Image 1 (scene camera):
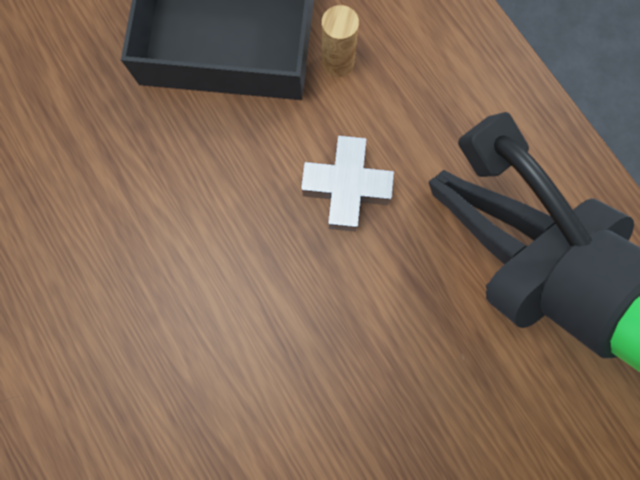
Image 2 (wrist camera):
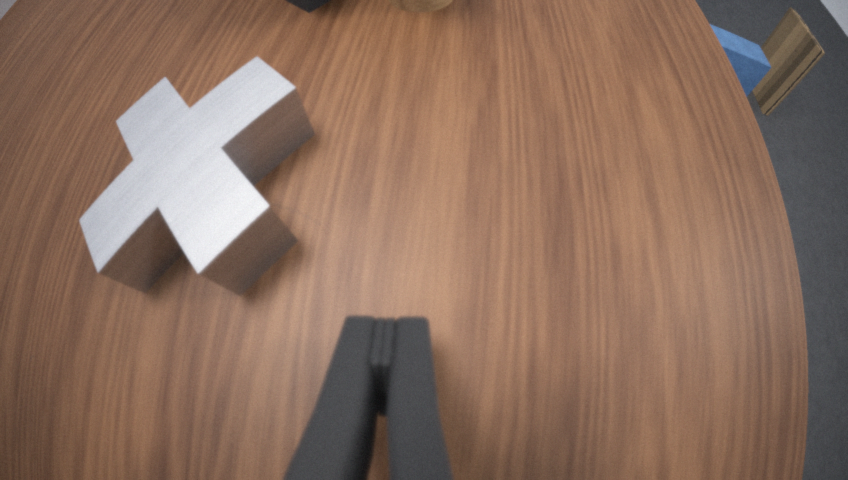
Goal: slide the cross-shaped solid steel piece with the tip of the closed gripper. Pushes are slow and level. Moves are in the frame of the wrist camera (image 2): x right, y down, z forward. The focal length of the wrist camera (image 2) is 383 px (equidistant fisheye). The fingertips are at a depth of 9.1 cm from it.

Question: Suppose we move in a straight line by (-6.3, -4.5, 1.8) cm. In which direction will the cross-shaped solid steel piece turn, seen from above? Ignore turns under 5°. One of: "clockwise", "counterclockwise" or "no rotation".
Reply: no rotation

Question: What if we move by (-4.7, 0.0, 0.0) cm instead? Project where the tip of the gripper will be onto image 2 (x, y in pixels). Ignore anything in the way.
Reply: (220, 337)

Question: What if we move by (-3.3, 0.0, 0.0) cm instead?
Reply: (263, 341)

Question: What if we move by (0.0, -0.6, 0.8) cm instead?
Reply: (391, 316)
